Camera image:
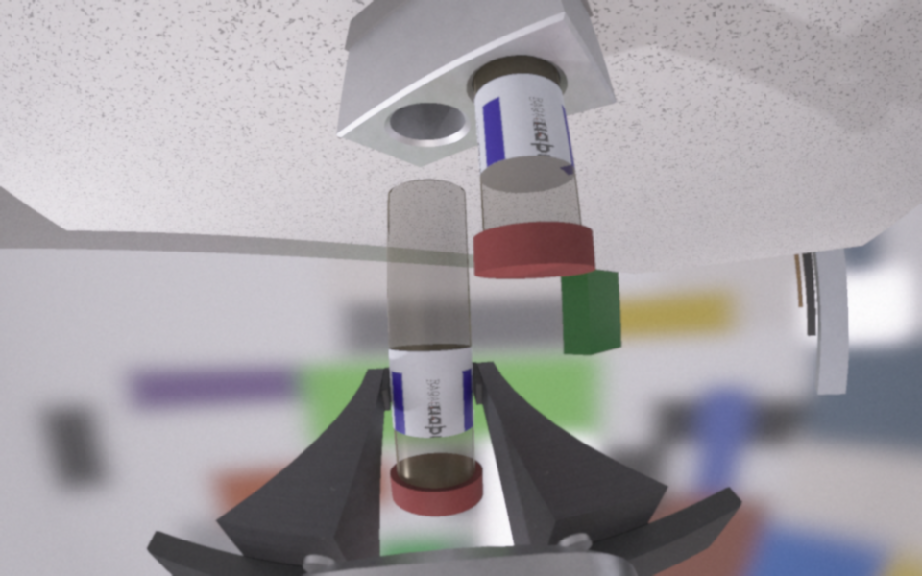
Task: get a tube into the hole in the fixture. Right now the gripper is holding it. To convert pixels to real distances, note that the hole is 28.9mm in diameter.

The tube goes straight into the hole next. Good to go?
Yes. It's lined up and straight, so push it straight in.
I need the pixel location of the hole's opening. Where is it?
(427, 126)
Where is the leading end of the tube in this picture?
(426, 192)
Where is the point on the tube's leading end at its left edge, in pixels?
(391, 193)
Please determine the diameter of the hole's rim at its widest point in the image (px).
76 px
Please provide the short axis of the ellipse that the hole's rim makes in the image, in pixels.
38 px
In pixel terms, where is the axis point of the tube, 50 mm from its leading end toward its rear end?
(429, 335)
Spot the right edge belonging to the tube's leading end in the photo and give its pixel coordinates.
(461, 192)
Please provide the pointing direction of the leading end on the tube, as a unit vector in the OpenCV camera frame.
[-0.03, -1.00, 0.08]
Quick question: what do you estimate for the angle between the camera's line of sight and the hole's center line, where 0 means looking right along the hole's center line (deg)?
58°
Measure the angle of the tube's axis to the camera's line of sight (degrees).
69°
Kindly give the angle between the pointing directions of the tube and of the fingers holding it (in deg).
68°
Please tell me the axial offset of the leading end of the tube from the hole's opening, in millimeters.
28 mm
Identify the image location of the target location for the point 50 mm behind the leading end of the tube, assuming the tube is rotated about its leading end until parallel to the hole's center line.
(429, 335)
